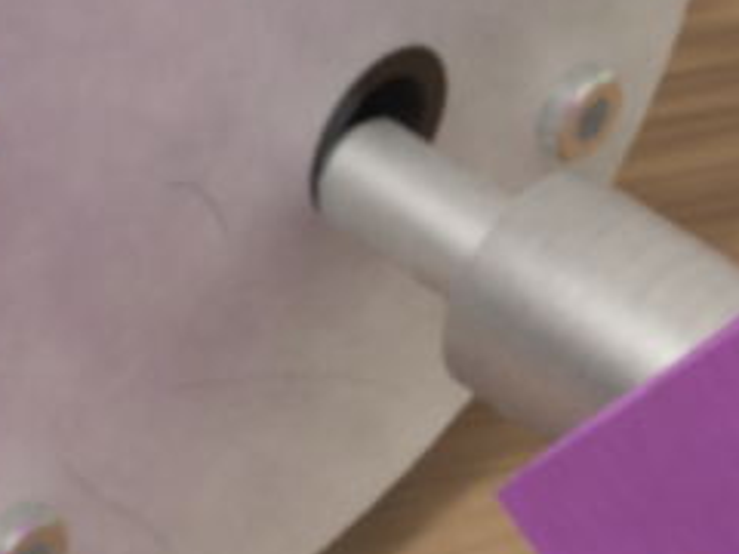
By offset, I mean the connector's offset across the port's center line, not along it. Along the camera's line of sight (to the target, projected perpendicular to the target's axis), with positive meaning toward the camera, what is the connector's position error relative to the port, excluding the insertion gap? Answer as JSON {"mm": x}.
{"mm": 1.2}
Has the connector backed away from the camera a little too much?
No
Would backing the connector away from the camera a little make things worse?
No
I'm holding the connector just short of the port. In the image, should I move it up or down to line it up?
up
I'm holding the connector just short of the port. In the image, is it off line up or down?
down
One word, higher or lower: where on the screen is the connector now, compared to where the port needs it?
lower
